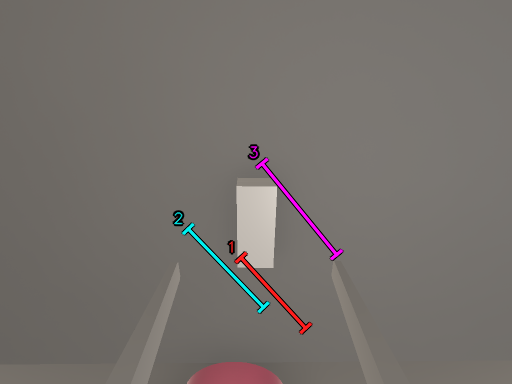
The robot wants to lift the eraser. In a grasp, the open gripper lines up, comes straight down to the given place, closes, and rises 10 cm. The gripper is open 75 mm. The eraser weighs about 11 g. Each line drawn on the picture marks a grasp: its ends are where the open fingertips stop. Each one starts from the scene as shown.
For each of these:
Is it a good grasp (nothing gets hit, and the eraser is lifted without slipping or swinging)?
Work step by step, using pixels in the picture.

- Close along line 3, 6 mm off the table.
Open fingertips: [262, 163] and [336, 254]
Way in: clear.
The fingers overlap it by 6 mm from their tips.
They only catch its edge, so the first finger pushes it aside.
Answer: No

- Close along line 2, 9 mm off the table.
Open fingertips: [188, 228] and [263, 307]
Way in: clear.
Between the pads: nothing. They close 3 mm to the side of it.
Answer: No
